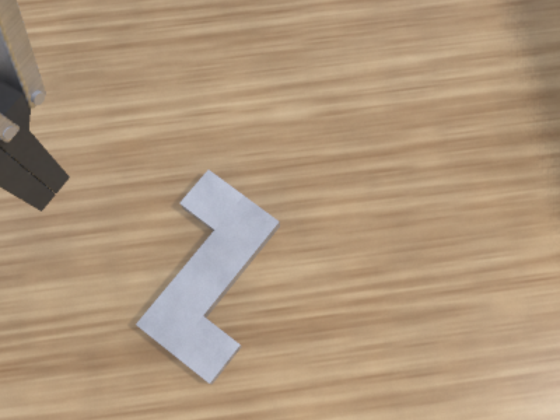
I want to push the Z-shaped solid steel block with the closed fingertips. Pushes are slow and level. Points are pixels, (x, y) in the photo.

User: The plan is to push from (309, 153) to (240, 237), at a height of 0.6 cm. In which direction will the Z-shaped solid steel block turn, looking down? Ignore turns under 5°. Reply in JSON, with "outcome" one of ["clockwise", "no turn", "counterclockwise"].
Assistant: {"outcome": "no turn"}
